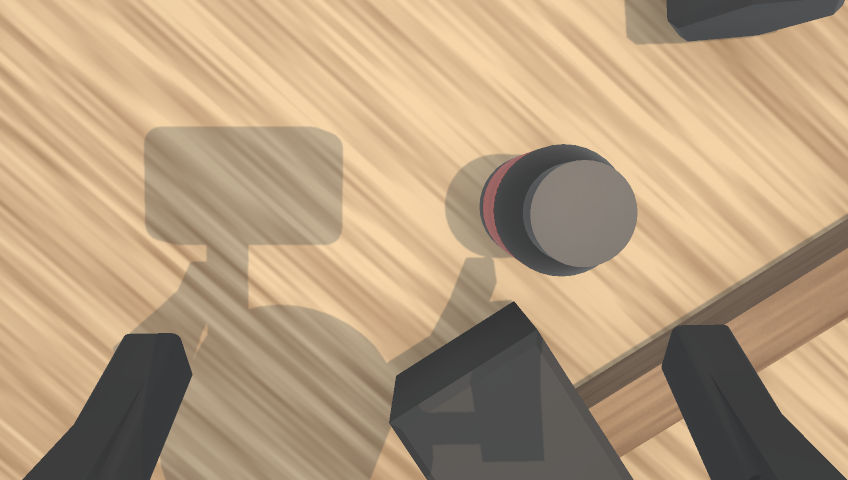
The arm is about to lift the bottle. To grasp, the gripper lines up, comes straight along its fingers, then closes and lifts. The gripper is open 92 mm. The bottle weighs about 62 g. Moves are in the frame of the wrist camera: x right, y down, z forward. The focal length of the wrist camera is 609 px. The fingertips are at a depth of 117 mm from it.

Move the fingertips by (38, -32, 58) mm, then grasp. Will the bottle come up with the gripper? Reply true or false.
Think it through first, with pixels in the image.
Open fingertips: (397, 204) and (717, 199)
Their height above the table: 65 mm
Way in: clear.
The fingers overlap it by 21 mm from their tips.
Width at the pads: 32 mm
Once gripped, the pads press on it about 30° from head-on.
Weight: about 62 g
Center of mass: (548, 208)
The pads can hold that.
Answer: true

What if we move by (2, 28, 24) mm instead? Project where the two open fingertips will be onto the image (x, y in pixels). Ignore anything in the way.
(234, 455) and (631, 449)

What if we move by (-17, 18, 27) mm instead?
(161, 408) and (548, 402)
